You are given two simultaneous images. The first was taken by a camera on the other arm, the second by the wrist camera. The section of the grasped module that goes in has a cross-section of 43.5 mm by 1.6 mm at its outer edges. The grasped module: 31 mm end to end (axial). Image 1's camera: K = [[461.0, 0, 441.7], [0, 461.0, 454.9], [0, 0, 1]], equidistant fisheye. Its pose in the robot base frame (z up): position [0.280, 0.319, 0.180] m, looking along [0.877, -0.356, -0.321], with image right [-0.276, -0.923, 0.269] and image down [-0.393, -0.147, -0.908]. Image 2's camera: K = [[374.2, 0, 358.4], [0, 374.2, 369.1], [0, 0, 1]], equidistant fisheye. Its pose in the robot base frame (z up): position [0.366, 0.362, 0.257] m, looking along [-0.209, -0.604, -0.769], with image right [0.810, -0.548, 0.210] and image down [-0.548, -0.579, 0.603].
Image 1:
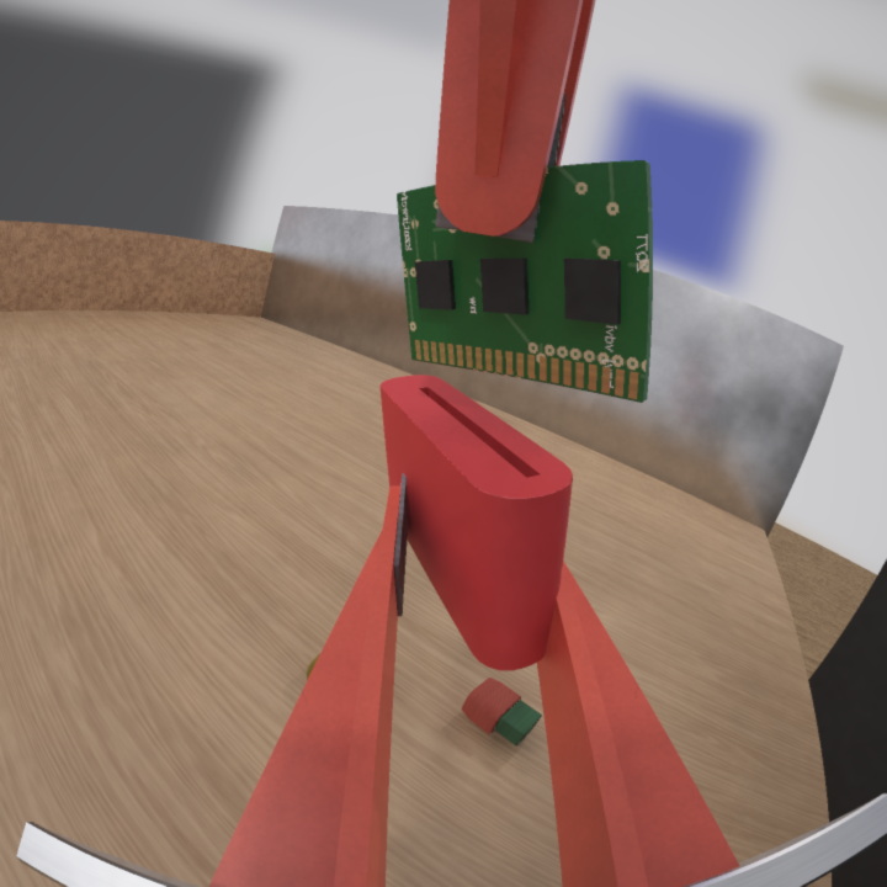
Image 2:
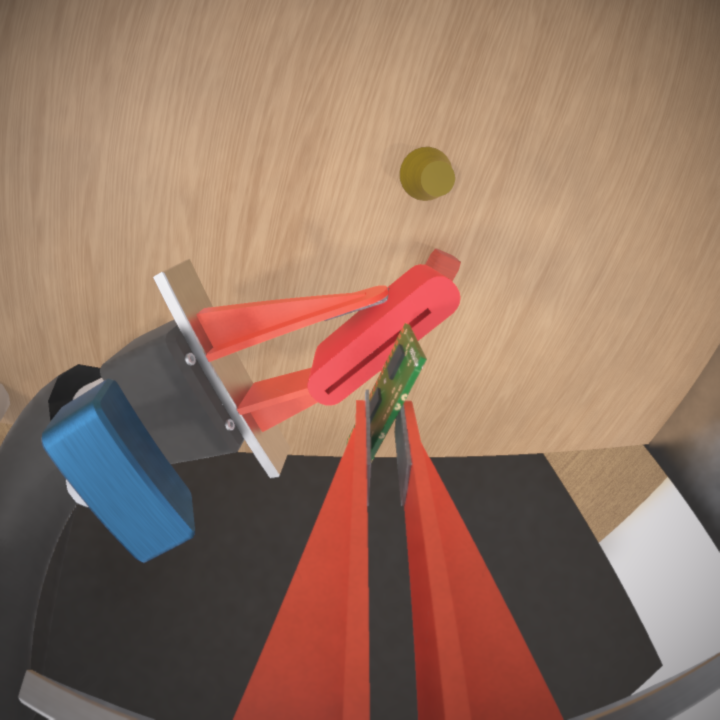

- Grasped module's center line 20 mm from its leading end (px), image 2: (379, 416)
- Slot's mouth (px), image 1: (465, 420)
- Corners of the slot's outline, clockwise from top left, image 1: (418, 388), (428, 387), (540, 474), (526, 477)
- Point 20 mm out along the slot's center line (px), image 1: (462, 299)
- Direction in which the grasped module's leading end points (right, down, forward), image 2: [0.00, -0.36, 0.93]
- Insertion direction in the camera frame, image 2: [-0.02, -0.39, 0.92]
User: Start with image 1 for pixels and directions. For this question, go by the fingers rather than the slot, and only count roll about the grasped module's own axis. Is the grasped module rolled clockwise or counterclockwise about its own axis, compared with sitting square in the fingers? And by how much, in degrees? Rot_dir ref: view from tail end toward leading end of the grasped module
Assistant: Clockwise, 23.0°
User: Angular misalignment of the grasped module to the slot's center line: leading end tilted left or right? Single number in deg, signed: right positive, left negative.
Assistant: 2.0
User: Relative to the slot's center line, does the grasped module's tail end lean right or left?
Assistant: Left
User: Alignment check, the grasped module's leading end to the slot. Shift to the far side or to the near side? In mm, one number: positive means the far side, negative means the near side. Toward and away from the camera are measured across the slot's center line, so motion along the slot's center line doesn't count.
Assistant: 2.3
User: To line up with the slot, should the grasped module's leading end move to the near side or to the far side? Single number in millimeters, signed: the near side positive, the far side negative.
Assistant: -2.3
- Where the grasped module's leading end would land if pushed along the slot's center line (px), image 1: (510, 426)
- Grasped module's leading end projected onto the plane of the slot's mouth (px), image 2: (374, 374)
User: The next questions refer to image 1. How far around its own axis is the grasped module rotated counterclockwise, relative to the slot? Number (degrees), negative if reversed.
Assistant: 25.8
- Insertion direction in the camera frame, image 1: [0.04, 0.91, 0.42]
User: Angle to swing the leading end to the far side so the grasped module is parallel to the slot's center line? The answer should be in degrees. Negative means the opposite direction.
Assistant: -1.1
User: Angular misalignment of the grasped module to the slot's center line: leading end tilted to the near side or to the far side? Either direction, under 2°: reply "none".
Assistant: none
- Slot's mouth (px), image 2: (376, 352)
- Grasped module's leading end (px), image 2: (376, 385)
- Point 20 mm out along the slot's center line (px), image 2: (381, 378)
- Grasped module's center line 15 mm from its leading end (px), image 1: (507, 278)
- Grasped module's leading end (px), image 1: (511, 375)
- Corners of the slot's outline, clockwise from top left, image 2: (323, 390), (427, 307), (431, 312), (328, 395)
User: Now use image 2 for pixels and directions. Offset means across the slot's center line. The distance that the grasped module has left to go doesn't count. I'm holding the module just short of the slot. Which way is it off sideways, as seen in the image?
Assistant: Left.
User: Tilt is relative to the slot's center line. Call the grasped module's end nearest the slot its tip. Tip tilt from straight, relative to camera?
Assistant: 1.9° away from the camera.
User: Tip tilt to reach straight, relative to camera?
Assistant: 1.9° toward the camera.
